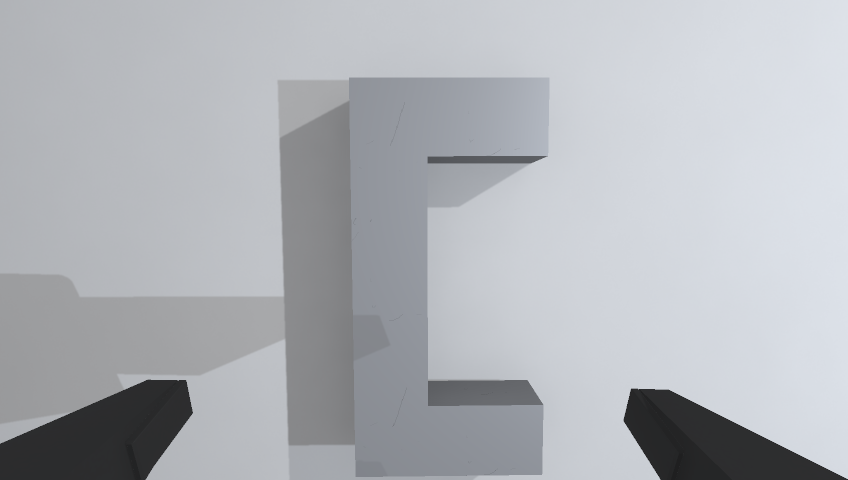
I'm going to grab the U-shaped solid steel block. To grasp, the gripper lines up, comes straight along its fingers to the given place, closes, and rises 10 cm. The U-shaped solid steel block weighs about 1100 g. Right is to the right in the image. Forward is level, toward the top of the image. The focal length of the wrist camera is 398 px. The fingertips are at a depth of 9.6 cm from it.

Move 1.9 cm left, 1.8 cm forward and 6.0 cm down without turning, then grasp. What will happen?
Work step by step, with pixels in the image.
Open fingertips: (228, 279) and (499, 285)
Their height above the table: 1.0 cm
Way in: clear.
The fingers overlap it by 1.3 cm from their tips.
Width at the pads: 2.7 cm
Once gripped, the pads press on it head-on.
Weight: about 1100 g
Center of mass: (425, 278)
The pads can hold that.
Answer: It's held firmly, and lifts cleanly.

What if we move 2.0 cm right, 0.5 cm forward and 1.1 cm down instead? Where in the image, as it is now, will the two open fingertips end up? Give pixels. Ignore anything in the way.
(288, 356) and (678, 364)

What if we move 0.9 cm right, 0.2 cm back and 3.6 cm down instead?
(282, 352) and (597, 358)

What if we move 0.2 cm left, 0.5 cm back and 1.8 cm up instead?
(128, 466) and (664, 474)

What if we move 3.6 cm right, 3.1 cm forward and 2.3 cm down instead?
(354, 255) and (711, 264)

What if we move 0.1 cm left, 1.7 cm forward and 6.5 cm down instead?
(279, 279) and (540, 285)

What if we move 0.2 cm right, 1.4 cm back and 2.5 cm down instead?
(246, 403) and (589, 409)
